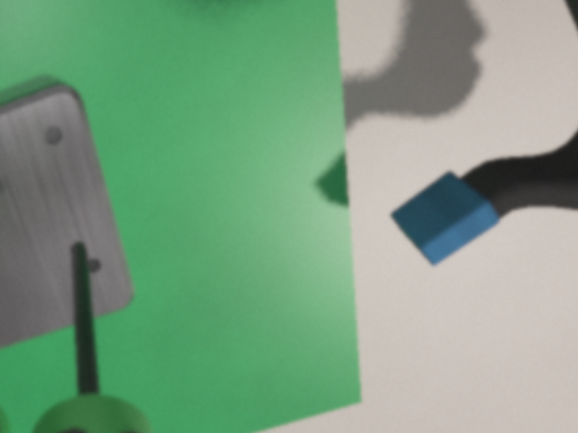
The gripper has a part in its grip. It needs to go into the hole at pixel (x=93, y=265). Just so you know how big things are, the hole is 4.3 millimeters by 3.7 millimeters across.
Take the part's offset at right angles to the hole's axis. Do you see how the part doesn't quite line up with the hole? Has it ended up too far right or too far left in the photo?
It's ended up too far left.
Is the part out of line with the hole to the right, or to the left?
left
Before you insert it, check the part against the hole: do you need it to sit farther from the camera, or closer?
Farther
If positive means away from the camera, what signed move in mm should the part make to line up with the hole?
+13.8 mm
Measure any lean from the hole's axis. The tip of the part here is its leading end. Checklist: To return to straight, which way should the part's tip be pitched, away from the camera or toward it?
The tip should be pitched 4.9° away from the camera.
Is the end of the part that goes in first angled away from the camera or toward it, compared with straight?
toward
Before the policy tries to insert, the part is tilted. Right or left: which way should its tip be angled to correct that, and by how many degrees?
Left, 5.3 degrees
